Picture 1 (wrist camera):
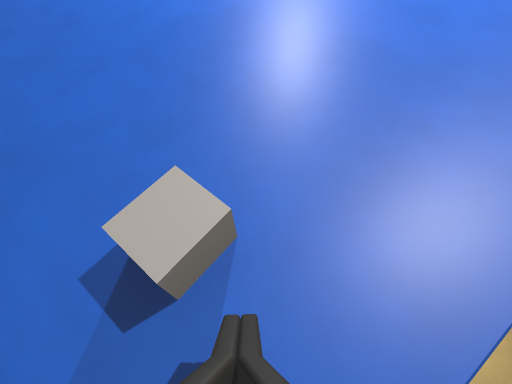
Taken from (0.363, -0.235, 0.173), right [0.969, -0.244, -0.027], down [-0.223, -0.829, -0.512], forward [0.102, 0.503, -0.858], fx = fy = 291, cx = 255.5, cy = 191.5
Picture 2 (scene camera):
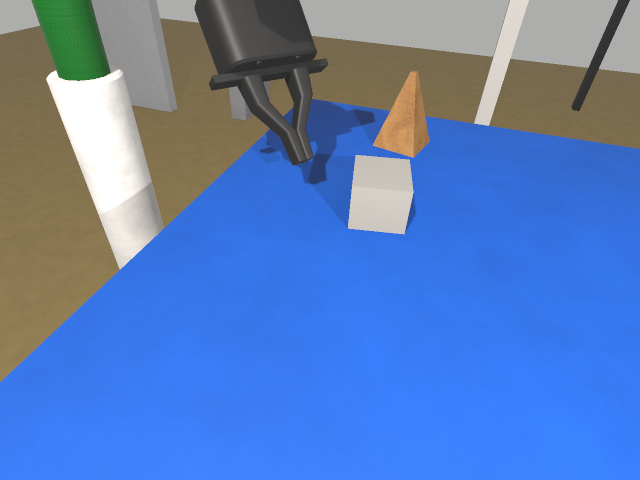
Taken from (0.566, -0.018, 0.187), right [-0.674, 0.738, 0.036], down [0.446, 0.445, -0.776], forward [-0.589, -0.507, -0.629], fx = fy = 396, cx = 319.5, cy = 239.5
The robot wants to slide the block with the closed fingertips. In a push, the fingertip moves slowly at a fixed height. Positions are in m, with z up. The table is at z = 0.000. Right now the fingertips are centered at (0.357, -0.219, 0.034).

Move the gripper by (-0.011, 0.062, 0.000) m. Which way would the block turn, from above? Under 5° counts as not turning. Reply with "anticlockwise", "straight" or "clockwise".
anticlockwise
